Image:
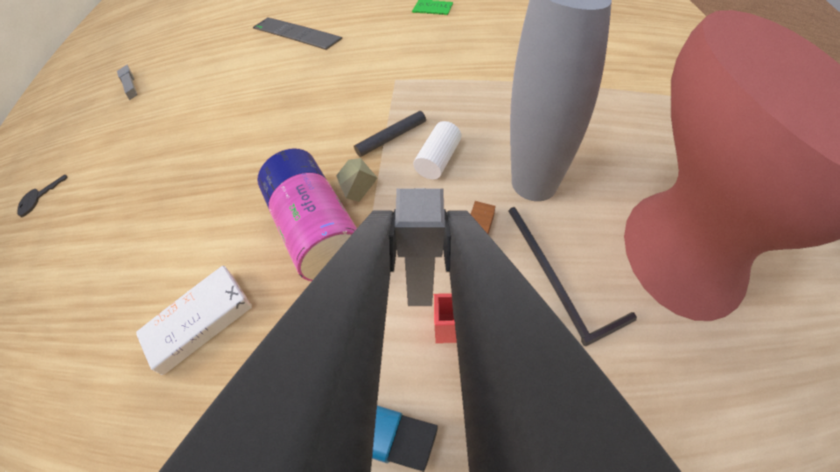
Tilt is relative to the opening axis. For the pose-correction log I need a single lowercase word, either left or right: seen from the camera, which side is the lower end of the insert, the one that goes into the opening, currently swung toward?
left
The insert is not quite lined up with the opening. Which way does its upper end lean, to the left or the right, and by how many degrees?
To the right, 3°
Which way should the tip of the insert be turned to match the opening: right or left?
Right
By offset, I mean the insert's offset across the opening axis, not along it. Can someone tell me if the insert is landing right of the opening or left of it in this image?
It's landing left of it.
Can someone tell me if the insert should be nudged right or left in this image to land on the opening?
It should be nudged right.
